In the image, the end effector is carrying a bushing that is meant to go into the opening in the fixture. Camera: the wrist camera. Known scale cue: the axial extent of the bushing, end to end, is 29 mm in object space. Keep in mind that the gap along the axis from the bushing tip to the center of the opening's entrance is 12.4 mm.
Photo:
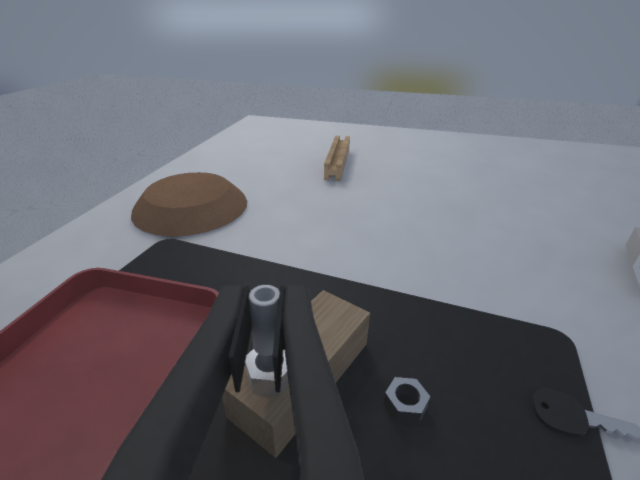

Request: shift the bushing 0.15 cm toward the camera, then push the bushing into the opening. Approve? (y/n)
No. That move goes the wrong way. Shift the bushing 0.15 cm away from the camera. Then slide it straight in.
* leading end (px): (267, 344)
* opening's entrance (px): (269, 360)
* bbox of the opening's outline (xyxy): [255, 348, 283, 372]
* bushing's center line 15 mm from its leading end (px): (266, 319)
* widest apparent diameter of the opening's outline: 29 px
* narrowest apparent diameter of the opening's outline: 23 px
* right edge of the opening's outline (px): (283, 358)
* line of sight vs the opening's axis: 39 deg
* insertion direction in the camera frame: [0.00, 0.84, 0.54]
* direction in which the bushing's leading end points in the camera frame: [-0.03, 0.84, 0.54]
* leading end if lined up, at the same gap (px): (267, 341)
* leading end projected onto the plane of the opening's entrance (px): (269, 363)
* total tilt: 2 deg
